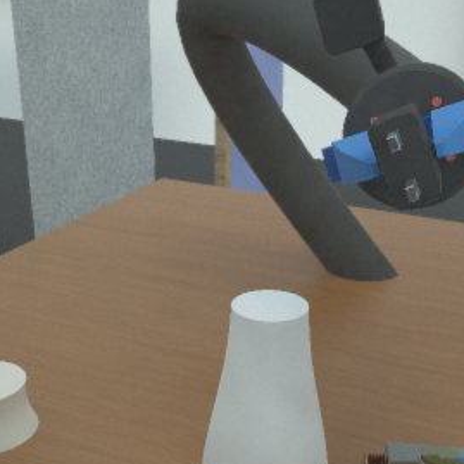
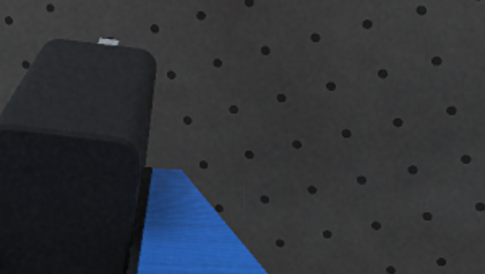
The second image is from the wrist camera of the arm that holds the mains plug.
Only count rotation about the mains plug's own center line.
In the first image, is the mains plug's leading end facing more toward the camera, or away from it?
Toward
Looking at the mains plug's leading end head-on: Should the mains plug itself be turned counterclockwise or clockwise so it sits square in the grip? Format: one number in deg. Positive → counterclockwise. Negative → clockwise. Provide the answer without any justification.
-5
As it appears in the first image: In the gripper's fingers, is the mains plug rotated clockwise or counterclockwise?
Counterclockwise
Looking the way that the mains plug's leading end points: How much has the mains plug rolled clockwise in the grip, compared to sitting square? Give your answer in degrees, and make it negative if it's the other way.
5
